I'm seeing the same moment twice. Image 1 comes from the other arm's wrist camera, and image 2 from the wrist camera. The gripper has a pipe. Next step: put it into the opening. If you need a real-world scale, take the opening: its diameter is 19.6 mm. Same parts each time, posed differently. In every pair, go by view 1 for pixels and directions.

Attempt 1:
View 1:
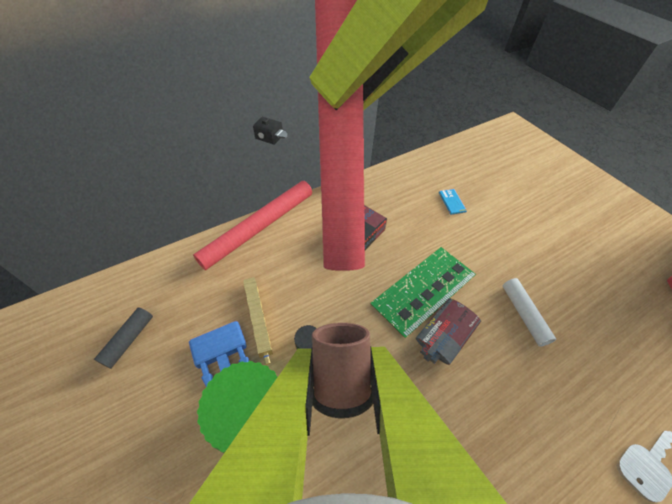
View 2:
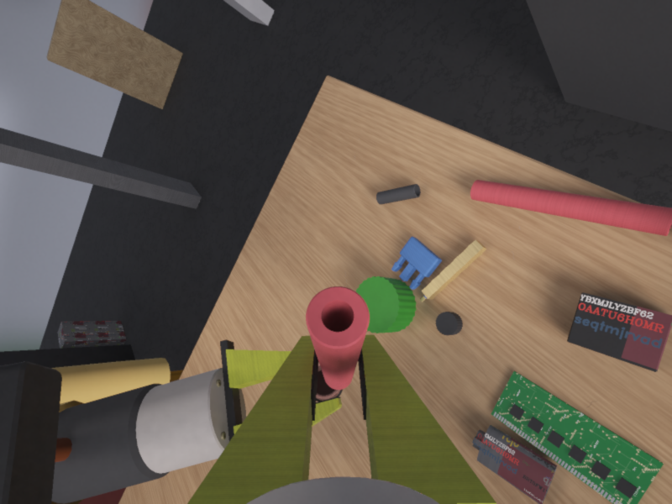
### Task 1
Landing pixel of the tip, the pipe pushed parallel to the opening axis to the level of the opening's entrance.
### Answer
(345, 324)

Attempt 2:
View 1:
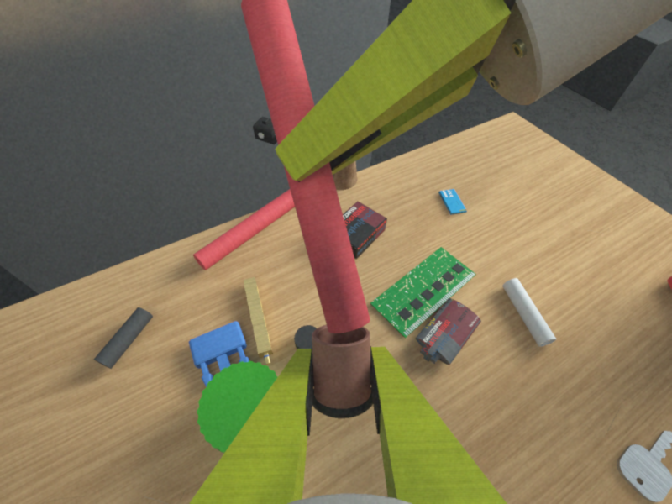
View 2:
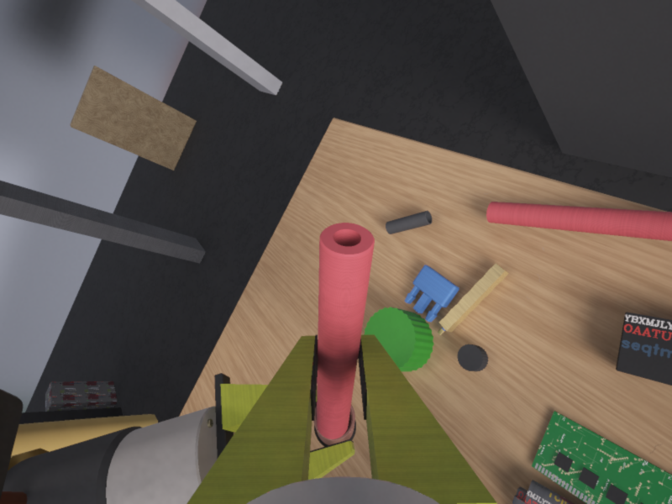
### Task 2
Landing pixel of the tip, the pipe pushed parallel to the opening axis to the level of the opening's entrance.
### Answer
(349, 334)

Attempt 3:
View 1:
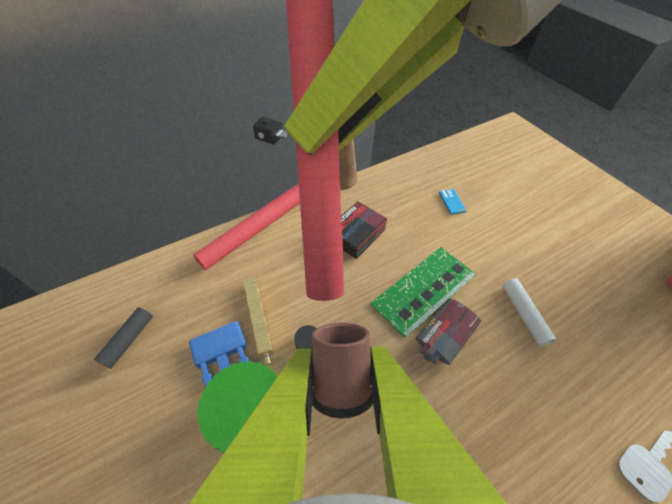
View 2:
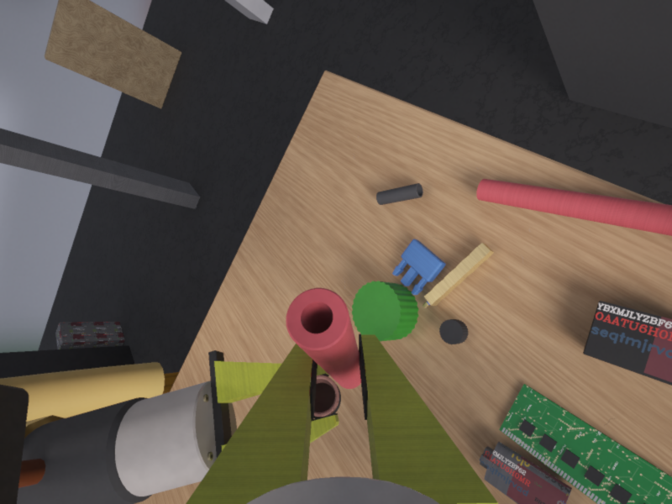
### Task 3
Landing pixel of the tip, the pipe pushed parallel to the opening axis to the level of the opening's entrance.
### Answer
(326, 315)
